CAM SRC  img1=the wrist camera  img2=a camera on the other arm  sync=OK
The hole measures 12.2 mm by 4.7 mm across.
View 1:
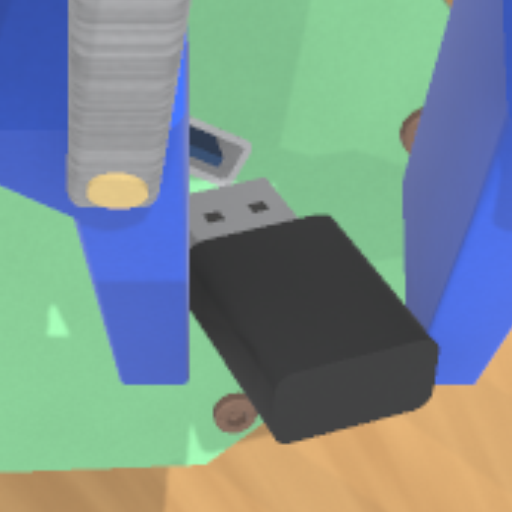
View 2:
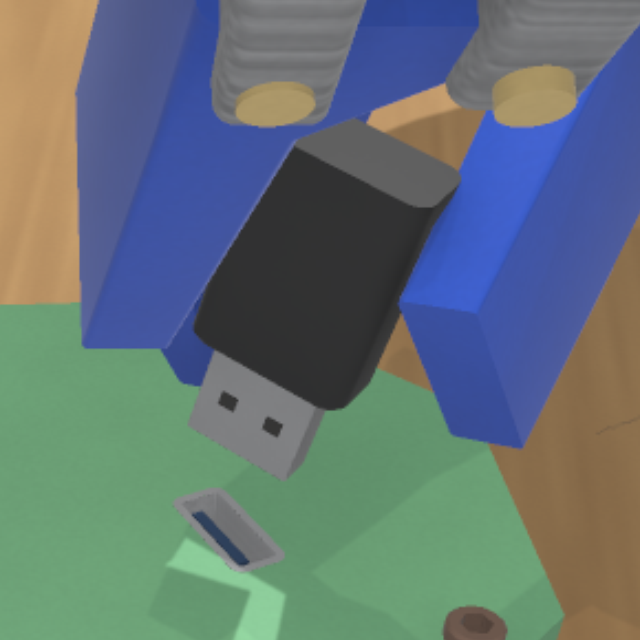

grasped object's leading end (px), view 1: x=216, y=203
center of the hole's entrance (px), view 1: x=191, y=146
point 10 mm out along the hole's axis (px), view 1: x=207, y=192
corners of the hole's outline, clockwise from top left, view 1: x=156, y=110, x=245, y=147, x=225, y=180, x=137, y=144
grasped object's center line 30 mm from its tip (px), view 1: x=328, y=355
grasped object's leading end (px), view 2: x=244, y=444
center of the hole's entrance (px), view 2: x=228, y=528
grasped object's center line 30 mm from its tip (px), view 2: x=338, y=208
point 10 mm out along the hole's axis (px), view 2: x=238, y=455
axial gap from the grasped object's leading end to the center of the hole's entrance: 12.0 mm
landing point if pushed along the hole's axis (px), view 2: x=231, y=533
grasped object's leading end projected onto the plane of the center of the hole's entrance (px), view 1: x=197, y=148
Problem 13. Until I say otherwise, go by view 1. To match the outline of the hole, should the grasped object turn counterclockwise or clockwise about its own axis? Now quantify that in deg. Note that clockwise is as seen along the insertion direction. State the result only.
clockwise, 29°
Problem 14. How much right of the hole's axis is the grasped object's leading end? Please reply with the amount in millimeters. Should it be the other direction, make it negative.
0.5
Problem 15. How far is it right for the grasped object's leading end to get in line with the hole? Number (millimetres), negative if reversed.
-0.5
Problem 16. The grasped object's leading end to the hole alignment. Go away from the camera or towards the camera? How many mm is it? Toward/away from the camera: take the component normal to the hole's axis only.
towards, 0.6 mm
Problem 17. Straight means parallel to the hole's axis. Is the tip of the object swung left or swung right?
It's swung left.
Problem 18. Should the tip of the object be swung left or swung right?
It should be swung right.
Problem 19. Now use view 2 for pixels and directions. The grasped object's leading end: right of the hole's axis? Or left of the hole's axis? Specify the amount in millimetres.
right, 0.5 mm
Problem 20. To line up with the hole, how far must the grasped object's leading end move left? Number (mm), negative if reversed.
0.5
